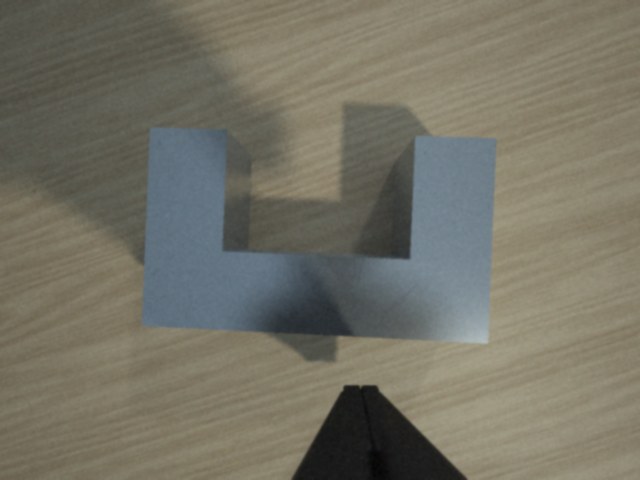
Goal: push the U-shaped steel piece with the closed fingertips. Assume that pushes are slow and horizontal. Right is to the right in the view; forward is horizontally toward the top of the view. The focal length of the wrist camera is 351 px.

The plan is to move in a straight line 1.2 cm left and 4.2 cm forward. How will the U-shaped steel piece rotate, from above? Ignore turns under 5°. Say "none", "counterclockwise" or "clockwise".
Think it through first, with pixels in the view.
The push goes from (360, 404) to (326, 282).
In the view, it goes mostly up.
The center of mass is at (317, 251).
The push's line passes through the center of mass.
Pushing up, through the center of mass, slides it with almost no turn.
Answer: none
